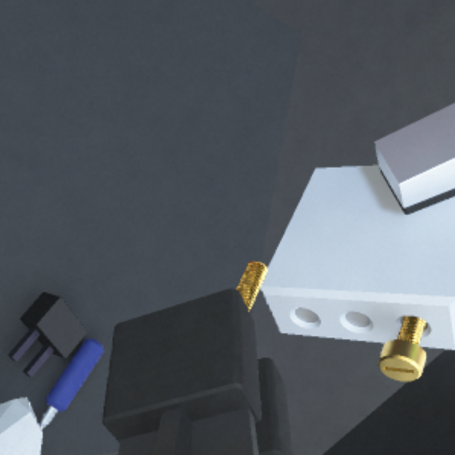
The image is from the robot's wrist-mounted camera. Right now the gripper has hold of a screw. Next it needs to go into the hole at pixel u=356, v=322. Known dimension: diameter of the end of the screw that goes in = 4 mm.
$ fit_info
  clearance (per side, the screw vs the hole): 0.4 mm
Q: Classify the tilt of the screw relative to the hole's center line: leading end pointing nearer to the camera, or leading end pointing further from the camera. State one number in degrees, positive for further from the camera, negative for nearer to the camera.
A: -4
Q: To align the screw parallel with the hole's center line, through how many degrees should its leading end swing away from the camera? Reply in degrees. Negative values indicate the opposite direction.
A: 4
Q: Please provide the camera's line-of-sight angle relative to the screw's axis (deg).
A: 57
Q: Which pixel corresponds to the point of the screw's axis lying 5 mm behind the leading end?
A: (248, 288)
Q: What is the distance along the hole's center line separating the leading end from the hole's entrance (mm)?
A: 0
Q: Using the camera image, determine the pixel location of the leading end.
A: (258, 267)
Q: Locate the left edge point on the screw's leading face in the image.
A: (248, 263)
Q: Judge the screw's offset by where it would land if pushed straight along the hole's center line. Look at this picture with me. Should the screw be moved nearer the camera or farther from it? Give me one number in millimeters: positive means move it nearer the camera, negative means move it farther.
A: -5 mm
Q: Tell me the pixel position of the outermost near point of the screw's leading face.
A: (259, 261)
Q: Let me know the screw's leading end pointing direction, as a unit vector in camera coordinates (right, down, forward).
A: [0.39, -0.84, 0.38]
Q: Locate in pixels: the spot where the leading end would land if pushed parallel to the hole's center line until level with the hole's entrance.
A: (258, 266)
